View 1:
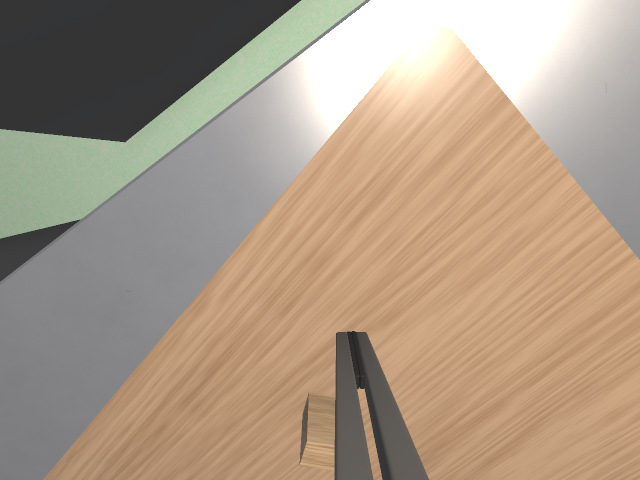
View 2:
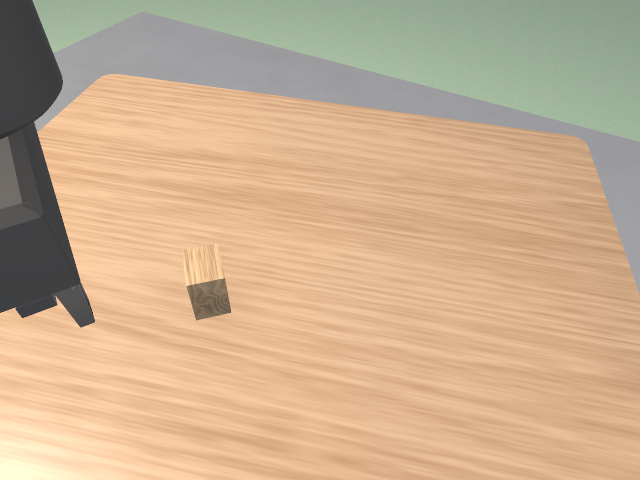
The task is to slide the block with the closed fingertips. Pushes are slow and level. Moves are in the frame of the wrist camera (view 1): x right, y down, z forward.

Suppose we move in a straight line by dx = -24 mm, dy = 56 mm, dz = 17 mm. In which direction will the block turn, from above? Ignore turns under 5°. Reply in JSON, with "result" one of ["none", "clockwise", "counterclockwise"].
{"result": "counterclockwise"}
